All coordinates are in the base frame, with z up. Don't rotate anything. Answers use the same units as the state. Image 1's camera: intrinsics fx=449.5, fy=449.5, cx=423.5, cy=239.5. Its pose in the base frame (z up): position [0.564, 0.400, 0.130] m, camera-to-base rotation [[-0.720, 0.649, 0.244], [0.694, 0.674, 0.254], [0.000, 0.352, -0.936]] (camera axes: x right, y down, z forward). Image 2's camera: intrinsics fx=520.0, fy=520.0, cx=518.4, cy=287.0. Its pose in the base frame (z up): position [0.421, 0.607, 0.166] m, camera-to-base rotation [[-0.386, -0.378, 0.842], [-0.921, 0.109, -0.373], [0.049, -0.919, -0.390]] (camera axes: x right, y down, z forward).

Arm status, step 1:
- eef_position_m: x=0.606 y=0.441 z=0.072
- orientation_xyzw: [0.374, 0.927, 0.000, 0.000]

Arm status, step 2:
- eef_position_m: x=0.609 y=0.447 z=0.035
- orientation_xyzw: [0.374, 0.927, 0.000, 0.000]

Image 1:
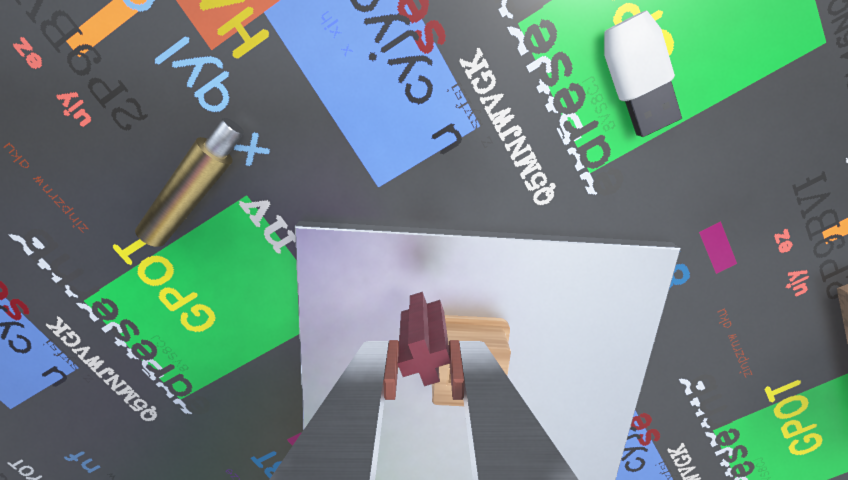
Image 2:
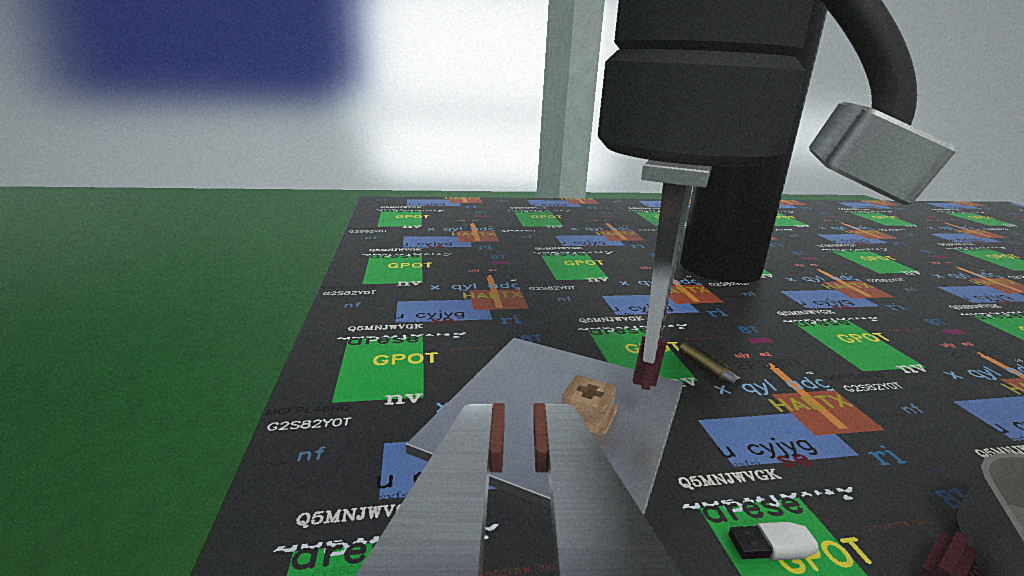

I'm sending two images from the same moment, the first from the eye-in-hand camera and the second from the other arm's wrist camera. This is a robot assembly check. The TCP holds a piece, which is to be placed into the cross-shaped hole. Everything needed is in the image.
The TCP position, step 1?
x=0.606 y=0.441 z=0.072

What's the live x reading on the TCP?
0.609 m
